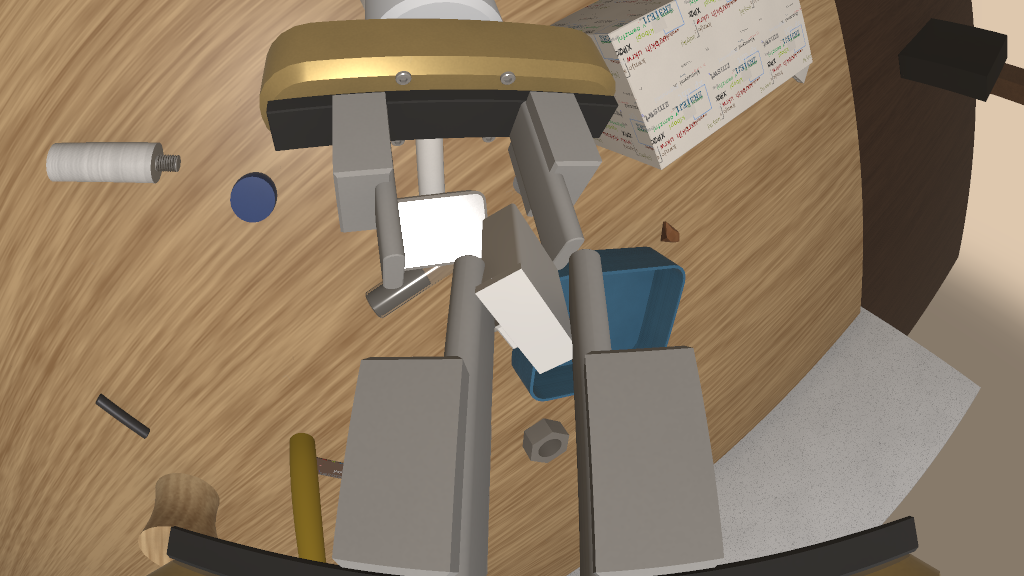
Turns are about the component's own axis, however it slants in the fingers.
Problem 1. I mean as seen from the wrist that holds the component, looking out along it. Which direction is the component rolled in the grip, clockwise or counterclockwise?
counterclockwise
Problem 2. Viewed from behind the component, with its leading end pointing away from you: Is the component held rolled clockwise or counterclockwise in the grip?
counterclockwise
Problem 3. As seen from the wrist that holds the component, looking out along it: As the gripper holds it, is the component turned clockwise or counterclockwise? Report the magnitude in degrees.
26° counterclockwise
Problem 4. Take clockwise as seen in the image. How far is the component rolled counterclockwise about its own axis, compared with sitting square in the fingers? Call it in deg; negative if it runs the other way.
+26
